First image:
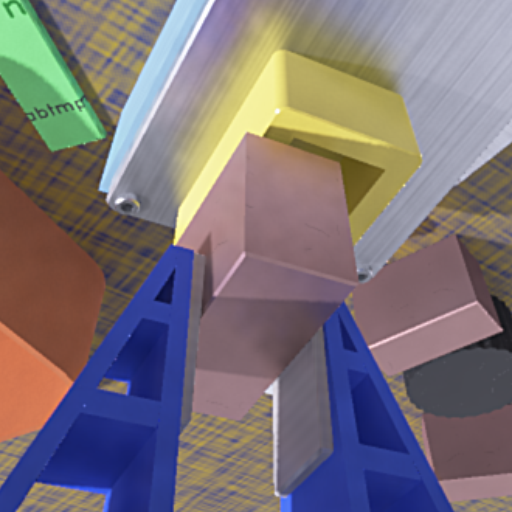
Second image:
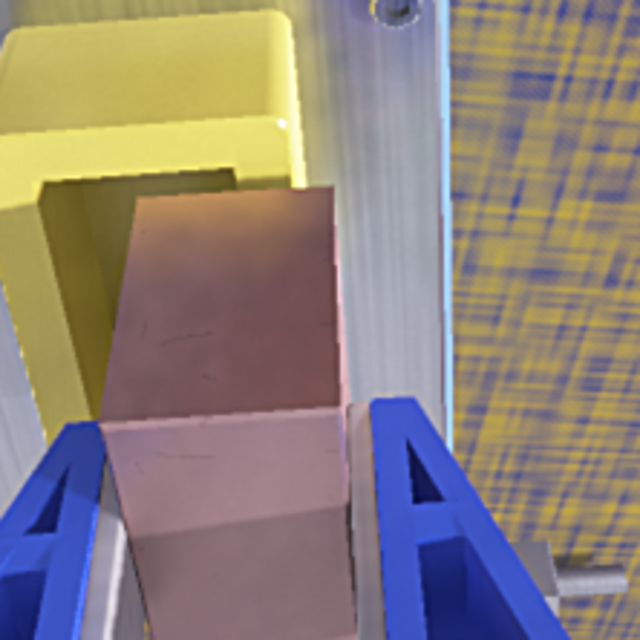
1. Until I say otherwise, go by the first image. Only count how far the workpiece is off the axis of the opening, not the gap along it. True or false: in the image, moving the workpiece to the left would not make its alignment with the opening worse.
False

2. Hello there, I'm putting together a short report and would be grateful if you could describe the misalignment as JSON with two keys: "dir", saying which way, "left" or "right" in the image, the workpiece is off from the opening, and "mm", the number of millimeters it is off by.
{"dir": "left", "mm": 9.8}

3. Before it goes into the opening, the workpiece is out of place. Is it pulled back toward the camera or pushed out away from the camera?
Pulled back
